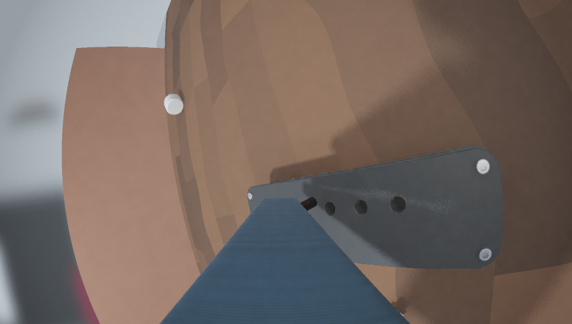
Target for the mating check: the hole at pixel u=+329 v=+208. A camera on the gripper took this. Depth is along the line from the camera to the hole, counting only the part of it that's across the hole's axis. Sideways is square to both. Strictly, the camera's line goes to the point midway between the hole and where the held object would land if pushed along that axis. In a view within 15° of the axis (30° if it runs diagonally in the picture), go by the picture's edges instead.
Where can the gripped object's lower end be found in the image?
(313,201)

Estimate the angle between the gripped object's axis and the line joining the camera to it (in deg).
49 degrees

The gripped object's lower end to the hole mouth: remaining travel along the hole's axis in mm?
4 mm

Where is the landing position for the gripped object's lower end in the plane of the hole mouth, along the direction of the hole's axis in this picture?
(319,199)

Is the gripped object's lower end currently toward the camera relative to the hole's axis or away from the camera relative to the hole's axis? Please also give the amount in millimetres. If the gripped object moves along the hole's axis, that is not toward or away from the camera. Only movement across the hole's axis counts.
Away, 3 mm
